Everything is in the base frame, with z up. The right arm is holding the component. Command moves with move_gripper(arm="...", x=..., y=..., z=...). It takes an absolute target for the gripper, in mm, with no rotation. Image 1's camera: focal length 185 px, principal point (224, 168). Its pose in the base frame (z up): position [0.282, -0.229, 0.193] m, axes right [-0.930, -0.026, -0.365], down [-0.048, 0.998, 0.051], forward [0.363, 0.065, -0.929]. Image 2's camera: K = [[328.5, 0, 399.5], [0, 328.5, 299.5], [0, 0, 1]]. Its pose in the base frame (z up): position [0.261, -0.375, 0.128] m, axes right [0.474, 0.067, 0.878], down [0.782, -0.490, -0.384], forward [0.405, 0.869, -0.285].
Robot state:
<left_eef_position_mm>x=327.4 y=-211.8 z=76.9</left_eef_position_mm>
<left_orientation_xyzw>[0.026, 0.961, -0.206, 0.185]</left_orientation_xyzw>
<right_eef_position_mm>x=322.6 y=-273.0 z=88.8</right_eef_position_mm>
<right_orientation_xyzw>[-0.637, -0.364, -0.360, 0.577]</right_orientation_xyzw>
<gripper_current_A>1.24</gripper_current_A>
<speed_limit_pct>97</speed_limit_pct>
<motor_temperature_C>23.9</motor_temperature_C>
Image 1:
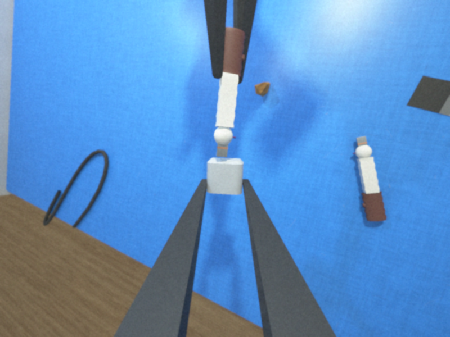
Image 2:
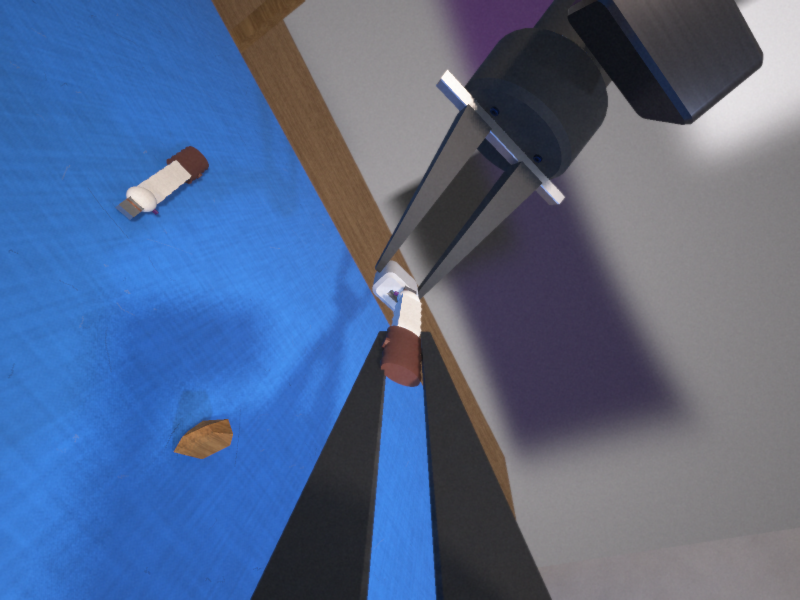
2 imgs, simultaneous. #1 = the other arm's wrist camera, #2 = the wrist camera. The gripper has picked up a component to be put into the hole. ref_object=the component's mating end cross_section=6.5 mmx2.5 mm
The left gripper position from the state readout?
x=327.4 y=-211.8 z=76.9
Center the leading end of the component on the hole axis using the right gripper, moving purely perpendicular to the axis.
move_gripper(arm="right", x=322.7, y=-273.9, z=79.7)
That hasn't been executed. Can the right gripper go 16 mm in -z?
move_gripper(arm="right", x=322.6, y=-273.0, z=72.8)
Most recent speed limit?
97%
